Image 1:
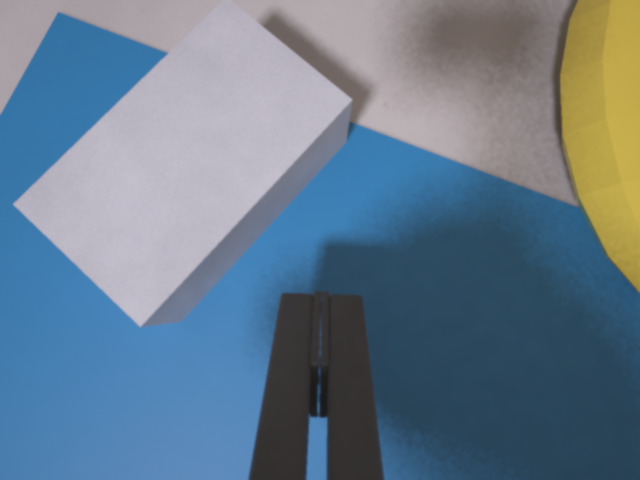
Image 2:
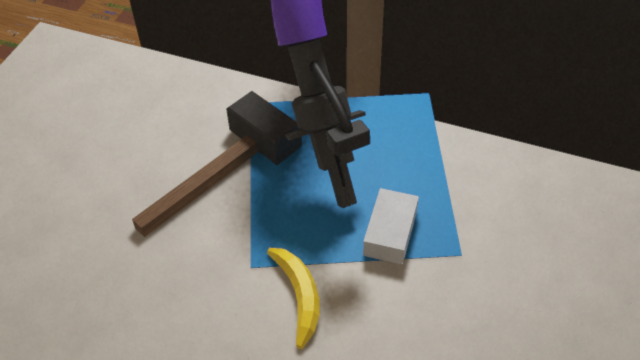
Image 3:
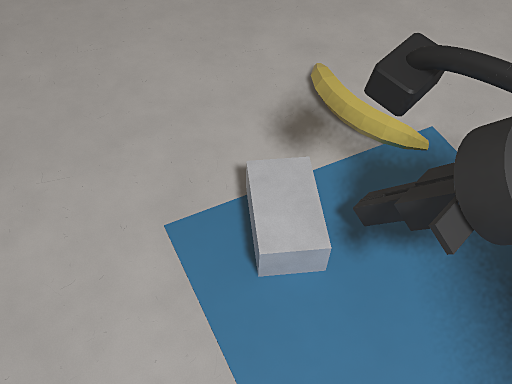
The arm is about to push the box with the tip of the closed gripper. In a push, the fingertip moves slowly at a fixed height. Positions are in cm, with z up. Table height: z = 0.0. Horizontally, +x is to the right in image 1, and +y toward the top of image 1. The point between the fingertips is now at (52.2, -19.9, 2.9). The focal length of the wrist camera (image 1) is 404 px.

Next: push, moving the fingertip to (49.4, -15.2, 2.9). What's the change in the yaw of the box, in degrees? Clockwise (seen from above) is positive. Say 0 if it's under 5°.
-9

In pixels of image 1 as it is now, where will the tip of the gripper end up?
(232, 166)

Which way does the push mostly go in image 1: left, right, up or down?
up

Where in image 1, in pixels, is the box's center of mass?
(202, 169)

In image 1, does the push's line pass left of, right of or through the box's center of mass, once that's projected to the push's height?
Right of it
